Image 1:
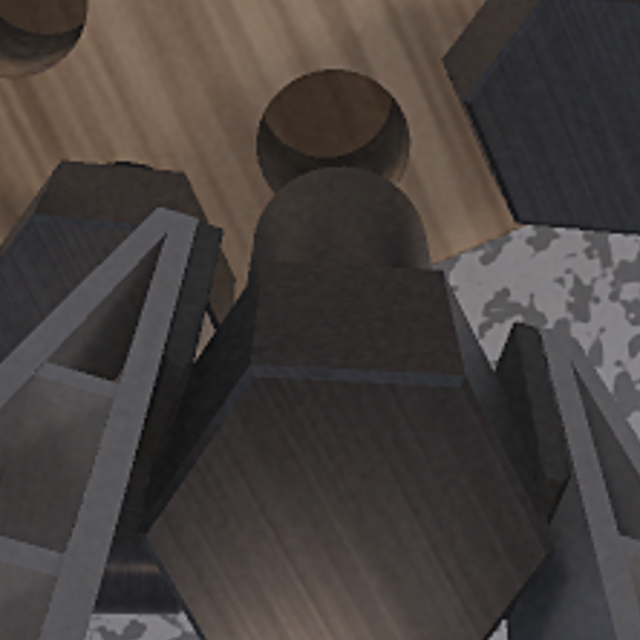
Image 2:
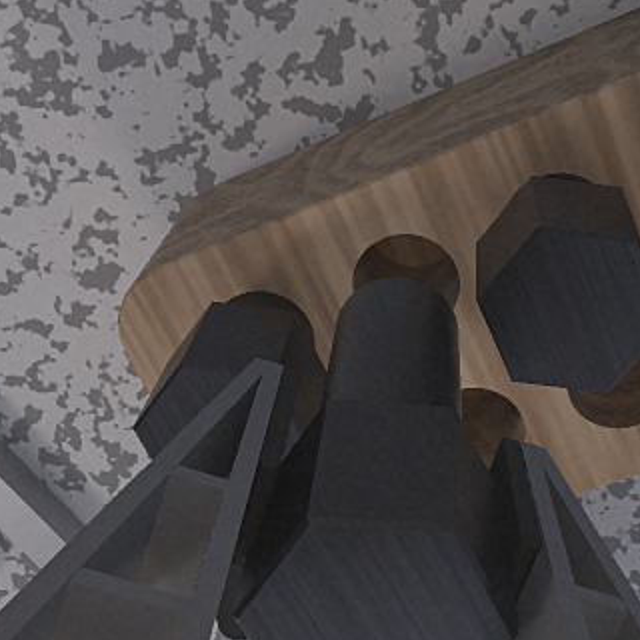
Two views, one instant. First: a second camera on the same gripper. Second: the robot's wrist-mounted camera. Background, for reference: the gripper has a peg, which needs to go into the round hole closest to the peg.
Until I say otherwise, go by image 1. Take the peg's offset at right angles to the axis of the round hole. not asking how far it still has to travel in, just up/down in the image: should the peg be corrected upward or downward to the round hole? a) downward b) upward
b
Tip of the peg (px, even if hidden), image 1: (340, 247)
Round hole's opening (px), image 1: (333, 145)
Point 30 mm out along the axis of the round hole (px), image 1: (345, 227)
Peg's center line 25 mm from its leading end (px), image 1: (342, 345)
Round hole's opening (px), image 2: (405, 284)
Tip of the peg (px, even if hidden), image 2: (397, 330)
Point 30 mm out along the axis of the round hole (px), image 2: (392, 379)
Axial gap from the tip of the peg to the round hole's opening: 23.7 mm
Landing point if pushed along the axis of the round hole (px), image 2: (407, 261)
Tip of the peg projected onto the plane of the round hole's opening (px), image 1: (331, 180)
